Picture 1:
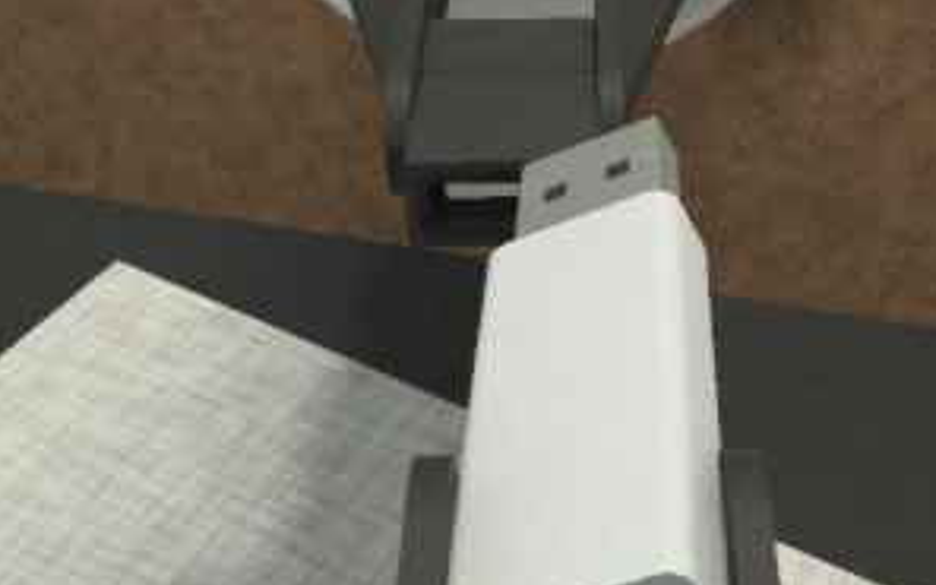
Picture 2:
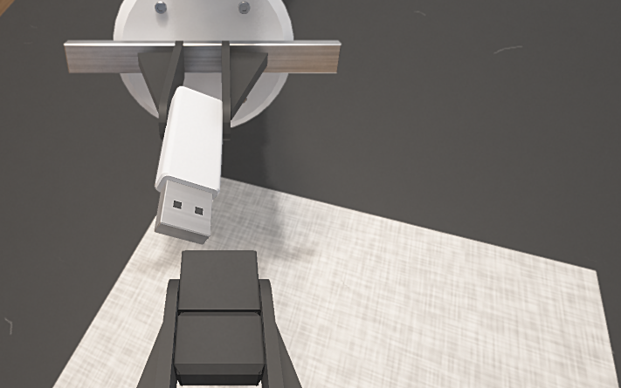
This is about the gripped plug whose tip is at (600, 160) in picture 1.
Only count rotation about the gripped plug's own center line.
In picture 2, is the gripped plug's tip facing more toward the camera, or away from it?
Toward
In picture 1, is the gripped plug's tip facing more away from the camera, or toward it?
Away
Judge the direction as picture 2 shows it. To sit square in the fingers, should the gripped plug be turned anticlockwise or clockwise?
Anticlockwise
